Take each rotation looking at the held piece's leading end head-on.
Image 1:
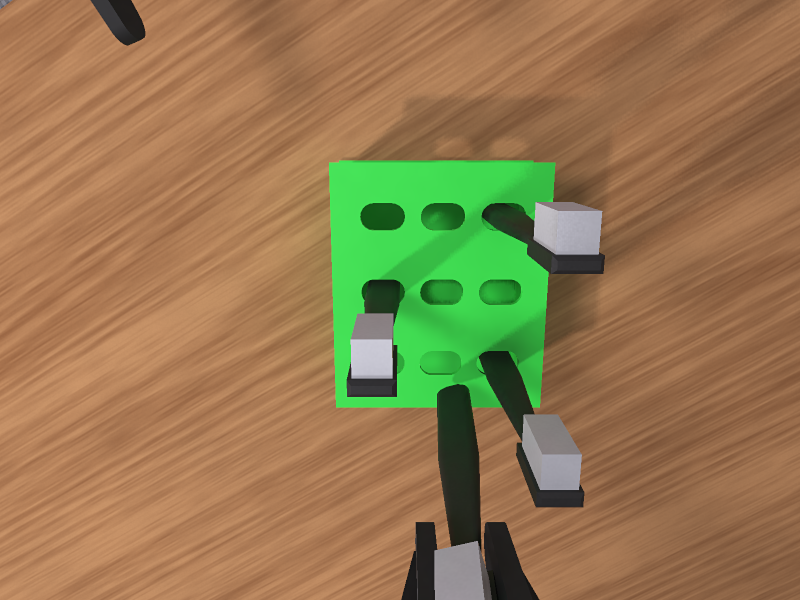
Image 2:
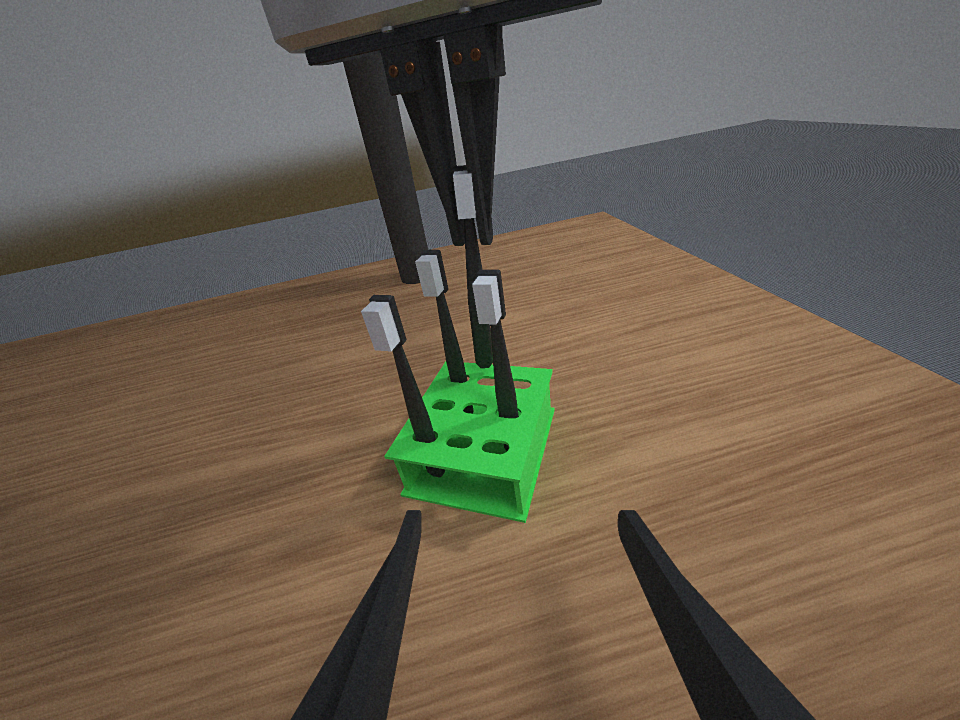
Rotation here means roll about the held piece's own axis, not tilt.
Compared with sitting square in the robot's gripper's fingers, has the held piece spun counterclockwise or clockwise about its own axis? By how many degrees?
Clockwise, 17 degrees
